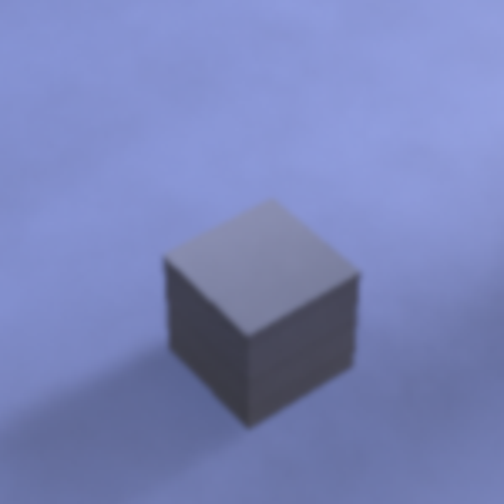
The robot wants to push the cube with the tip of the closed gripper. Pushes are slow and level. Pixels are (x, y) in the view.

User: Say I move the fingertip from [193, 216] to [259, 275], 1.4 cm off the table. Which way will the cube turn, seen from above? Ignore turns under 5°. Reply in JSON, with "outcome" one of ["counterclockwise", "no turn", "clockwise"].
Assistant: {"outcome": "clockwise"}
